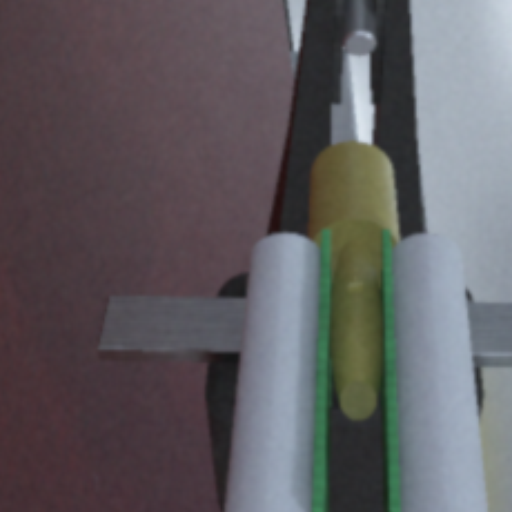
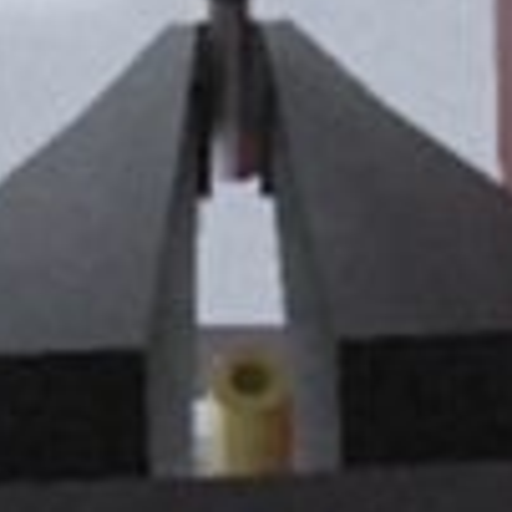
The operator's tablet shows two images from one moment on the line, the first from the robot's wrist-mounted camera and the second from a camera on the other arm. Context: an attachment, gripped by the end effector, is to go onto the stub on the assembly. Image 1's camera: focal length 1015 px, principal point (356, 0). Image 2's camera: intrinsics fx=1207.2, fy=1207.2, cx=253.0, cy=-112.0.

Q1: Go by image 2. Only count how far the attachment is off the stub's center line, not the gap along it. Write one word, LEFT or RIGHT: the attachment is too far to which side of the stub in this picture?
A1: RIGHT
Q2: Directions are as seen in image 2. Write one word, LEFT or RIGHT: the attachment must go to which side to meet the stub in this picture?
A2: LEFT
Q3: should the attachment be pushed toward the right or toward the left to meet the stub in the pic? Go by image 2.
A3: toward the left
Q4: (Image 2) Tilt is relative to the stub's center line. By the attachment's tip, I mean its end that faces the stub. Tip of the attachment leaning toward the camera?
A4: Yes
